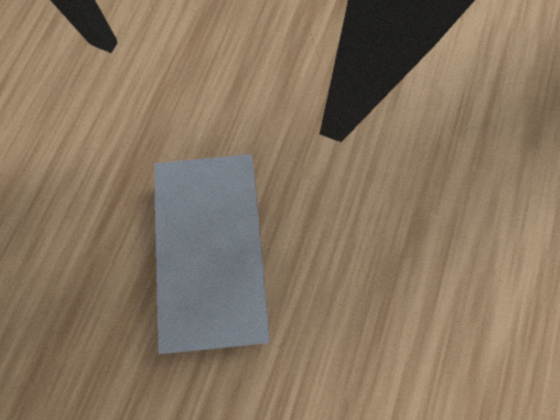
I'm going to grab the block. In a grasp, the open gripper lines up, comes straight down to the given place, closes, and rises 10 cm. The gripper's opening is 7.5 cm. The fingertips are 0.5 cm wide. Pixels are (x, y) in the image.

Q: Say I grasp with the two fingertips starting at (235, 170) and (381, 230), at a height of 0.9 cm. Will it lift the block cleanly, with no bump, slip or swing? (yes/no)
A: no
